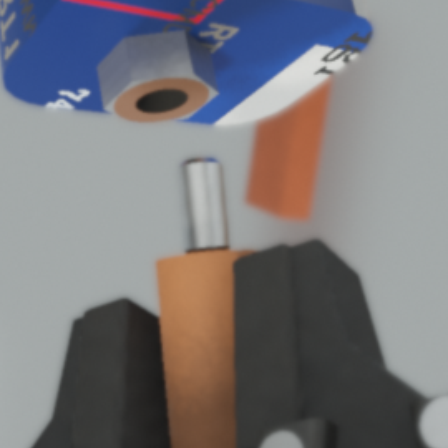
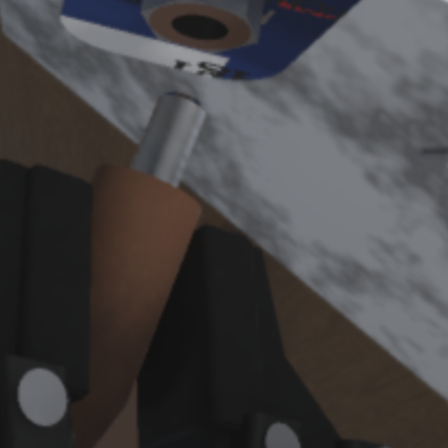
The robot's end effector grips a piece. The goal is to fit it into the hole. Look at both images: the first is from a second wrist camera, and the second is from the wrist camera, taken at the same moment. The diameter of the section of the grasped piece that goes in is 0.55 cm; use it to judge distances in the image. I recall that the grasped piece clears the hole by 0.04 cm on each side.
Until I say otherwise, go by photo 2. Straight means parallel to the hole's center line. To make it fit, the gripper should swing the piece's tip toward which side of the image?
Left
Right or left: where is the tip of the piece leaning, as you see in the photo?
right
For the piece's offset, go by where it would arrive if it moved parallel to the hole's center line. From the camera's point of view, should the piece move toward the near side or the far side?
Toward the near side.
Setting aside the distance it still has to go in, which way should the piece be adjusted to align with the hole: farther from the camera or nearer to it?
Nearer
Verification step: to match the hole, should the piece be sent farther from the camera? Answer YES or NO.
NO
